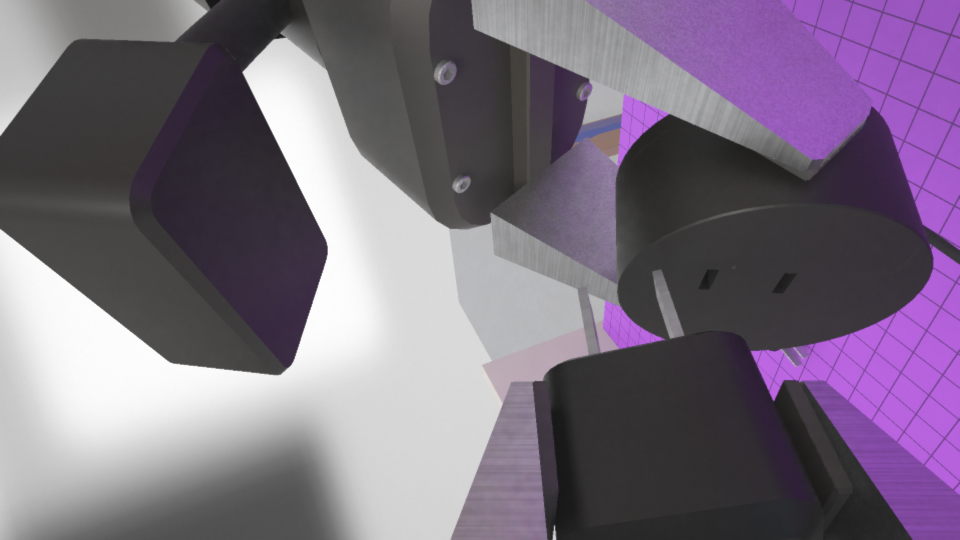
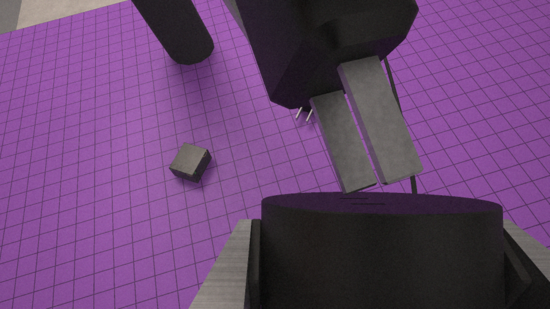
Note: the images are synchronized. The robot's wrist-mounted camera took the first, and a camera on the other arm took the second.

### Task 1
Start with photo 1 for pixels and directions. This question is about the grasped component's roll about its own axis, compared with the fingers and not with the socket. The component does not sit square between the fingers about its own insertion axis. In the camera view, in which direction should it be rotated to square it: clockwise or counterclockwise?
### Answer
Clockwise
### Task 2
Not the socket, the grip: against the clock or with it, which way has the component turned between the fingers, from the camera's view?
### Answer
against
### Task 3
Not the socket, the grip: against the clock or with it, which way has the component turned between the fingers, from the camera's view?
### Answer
against
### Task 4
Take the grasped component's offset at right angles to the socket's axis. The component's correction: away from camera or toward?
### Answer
Away from the camera.
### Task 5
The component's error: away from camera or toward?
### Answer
Toward the camera.
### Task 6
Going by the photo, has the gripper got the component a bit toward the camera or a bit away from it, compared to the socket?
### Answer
A bit toward the camera, 7.6 mm.
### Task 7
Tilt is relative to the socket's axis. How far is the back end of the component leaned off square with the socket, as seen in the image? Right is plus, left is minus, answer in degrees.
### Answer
10.7°
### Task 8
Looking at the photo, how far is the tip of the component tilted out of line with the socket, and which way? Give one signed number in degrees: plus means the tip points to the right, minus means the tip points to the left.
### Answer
-10.7°
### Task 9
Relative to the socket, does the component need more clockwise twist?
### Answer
Yes.
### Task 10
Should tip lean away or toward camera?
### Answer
toward
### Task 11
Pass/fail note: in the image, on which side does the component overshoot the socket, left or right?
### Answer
Left
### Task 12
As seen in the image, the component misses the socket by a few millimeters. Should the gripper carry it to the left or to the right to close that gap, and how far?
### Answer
To the right, 20.6 mm
